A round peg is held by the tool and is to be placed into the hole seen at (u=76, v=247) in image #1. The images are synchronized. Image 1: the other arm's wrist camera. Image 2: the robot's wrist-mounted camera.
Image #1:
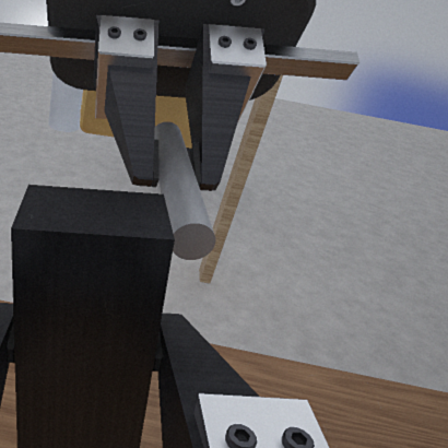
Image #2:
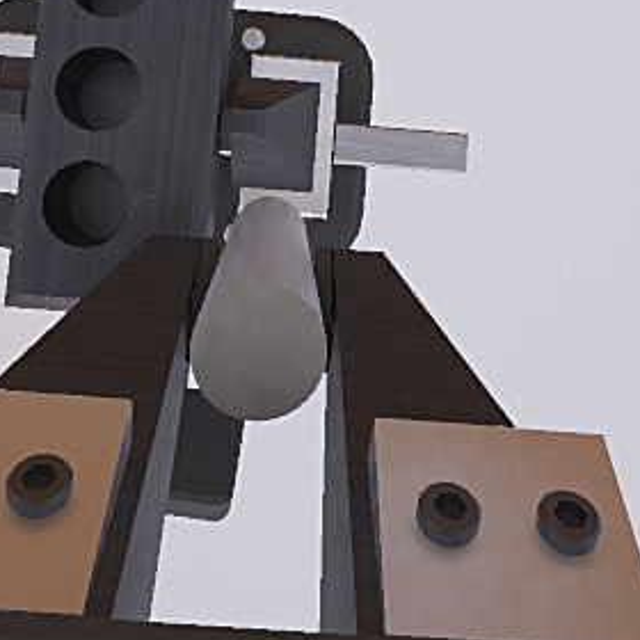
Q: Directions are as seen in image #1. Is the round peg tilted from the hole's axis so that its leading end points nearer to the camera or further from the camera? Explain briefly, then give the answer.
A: Leading end at (192, 242)
50 mm back along its center line: (170, 154)
If it were straight, that would be at (169, 166)
The difference has a component of 11.6 px nearer to the camera
At about 2.85 px/mm, that's 11.6 / 2.85 = 4.1 mm
Its back end leans asin(4.1 / 50) = 5° that way, so its leading end points further from the camera
Answer: further
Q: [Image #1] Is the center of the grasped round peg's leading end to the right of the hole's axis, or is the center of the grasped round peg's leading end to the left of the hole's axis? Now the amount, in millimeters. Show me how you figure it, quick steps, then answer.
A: Leading end at (192, 242), hole at (76, 247)
Gap along the axis ≈ 2.5 mm
Pushed straight in, it lands at (194, 247)
Its miss has a component of 117.2 px to the right
Scale that way ≈ 4.29 px/mm
Offset = 117.2 / 4.29 = 27.3 mm
Answer: right, 27.3 mm
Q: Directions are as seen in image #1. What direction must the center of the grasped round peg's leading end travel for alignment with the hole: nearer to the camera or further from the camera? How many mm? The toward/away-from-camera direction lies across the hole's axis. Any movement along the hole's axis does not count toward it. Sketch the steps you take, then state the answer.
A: Leading end at (192, 242), hole at (76, 247)
Gap along the axis ≈ 2.5 mm
Pushed straight in, it lands at (194, 247)
Its miss has a component of 10.8 px further from the camera
Scale that way ≈ 3.67 px/mm
Offset = 10.8 / 3.67 = 2.9 mm
Answer: nearer, 2.9 mm
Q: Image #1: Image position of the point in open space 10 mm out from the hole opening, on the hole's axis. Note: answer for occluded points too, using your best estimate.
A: (79, 226)
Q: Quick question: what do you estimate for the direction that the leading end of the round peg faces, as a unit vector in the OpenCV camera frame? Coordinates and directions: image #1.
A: [-0.01, 0.55, -0.83]
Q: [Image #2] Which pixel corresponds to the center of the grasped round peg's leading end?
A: (268, 233)
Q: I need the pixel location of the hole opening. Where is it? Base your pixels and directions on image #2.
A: (85, 203)
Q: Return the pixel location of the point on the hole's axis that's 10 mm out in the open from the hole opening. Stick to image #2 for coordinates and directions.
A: (72, 205)
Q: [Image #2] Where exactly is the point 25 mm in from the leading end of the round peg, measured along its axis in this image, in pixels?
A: (266, 262)
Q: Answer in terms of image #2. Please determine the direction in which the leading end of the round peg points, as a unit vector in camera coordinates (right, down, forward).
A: [-0.04, 0.03, 1.00]
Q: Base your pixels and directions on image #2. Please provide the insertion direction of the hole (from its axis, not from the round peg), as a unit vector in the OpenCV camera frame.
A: [-0.05, 0.11, 0.99]
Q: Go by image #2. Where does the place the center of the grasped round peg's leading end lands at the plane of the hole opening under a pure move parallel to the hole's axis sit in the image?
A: (268, 232)
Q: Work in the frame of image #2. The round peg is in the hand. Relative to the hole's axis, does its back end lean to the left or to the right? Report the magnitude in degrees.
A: left, 1°
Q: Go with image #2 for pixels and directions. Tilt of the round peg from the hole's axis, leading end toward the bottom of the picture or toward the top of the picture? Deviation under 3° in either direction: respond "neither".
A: up
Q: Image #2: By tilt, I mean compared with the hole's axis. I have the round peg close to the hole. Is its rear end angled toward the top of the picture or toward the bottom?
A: Bottom
